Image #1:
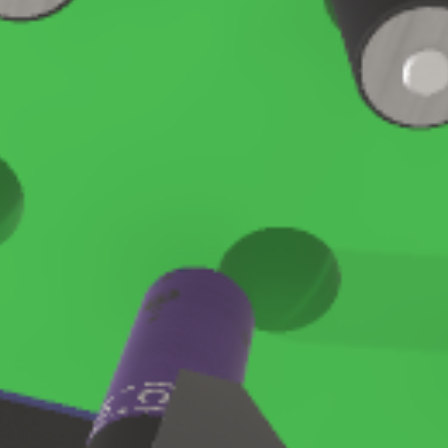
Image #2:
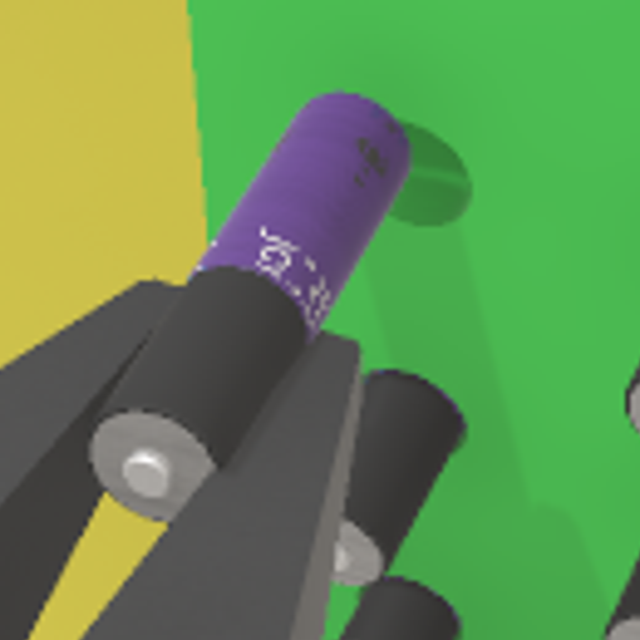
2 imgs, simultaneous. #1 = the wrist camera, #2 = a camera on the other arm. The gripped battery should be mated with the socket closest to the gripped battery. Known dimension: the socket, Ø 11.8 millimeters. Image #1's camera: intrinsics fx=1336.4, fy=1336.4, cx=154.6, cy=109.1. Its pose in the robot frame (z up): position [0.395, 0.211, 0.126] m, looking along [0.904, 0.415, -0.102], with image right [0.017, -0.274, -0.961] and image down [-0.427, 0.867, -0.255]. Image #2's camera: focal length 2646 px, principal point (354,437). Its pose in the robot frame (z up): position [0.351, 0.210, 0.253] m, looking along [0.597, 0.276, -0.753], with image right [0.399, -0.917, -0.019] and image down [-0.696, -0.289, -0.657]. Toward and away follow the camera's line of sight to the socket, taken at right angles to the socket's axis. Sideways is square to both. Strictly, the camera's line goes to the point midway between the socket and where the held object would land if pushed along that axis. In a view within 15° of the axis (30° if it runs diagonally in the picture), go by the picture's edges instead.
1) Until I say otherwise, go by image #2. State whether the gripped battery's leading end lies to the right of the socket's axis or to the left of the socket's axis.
left

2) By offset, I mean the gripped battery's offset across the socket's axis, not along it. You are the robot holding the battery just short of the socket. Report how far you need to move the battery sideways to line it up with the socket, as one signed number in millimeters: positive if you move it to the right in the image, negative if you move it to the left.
+5.2 mm

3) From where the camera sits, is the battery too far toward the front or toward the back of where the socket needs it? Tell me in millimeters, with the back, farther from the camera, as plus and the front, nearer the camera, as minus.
-5.7 mm

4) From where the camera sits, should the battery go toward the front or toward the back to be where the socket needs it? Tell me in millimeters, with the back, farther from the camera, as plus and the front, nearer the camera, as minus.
+5.7 mm

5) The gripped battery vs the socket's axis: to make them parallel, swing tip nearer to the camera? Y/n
yes

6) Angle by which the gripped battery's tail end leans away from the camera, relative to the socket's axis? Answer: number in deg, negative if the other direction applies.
-11
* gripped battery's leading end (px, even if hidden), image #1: (197,317)
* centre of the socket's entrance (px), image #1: (278,280)
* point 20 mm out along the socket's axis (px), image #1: (294,413)
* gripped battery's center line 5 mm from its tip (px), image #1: (190,342)
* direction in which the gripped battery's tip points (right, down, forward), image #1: [0.16, -0.30, 0.94]
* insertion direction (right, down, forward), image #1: [0.02, -0.43, 0.90]
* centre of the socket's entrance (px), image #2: (407,173)
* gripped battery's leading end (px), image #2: (352,145)
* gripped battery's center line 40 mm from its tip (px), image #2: (174,434)
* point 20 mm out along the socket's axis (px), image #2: (311,331)
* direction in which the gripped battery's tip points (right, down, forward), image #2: [0.32, -0.59, 0.74]
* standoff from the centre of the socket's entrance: 5.8 mm
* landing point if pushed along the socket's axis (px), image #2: (380,101)
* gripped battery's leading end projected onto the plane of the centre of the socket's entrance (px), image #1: (196,283)

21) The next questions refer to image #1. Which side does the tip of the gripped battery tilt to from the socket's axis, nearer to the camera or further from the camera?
further
